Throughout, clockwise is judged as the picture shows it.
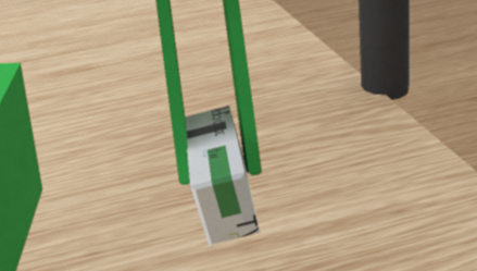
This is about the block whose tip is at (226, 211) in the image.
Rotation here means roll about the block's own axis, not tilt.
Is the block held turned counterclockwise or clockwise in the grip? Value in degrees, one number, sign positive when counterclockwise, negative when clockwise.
8
